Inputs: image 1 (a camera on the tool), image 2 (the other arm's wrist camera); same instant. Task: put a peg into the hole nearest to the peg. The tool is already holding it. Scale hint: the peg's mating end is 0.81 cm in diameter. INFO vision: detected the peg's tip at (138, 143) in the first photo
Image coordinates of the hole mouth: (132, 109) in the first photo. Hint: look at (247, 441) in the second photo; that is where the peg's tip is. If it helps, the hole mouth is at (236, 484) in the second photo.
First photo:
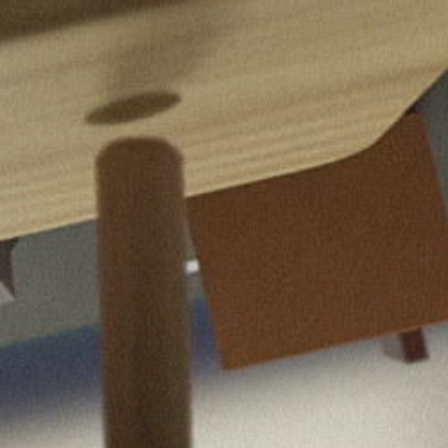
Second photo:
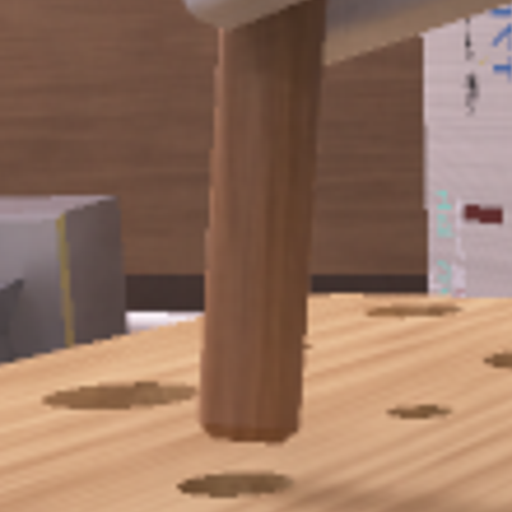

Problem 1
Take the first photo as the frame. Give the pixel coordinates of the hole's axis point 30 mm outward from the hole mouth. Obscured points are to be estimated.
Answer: (206, 425)

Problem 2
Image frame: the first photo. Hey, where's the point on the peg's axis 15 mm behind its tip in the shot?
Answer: (143, 307)

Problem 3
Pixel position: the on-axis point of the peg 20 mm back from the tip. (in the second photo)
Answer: (263, 183)

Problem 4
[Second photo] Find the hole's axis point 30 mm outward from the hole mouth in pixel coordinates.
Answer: (214, 94)

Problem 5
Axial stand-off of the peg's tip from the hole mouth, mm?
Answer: 3.5 mm

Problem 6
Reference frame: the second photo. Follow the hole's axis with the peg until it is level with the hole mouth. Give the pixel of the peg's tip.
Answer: (250, 484)

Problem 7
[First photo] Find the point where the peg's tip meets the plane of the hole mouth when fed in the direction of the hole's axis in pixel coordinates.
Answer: (129, 107)

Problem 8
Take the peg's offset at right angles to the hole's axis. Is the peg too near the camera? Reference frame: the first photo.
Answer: Yes

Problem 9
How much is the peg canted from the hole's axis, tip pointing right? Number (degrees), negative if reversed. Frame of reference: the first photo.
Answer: 11.1

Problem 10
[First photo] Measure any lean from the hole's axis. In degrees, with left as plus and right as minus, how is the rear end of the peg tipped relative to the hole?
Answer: +11.1°

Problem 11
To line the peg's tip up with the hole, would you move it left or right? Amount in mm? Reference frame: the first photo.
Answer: 0.2 mm right

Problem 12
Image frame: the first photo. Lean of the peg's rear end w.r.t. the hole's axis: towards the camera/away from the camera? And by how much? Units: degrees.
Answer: 1.3 deg towards
